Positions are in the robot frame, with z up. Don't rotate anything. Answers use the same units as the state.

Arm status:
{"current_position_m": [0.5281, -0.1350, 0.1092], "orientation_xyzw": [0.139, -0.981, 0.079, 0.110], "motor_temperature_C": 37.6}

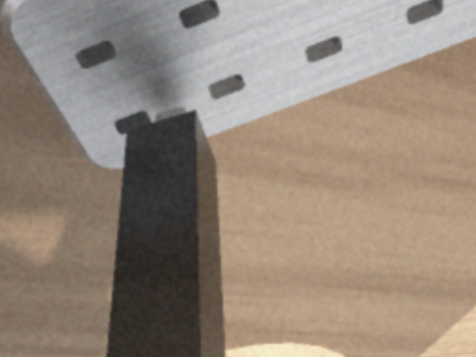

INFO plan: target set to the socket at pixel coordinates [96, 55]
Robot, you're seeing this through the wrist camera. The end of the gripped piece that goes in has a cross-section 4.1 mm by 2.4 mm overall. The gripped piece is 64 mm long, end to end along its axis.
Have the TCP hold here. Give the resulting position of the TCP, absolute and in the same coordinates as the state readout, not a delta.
[0.5281, -0.1350, 0.1092]
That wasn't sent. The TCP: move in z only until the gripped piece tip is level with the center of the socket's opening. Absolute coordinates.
[0.5281, -0.1350, 0.1077]
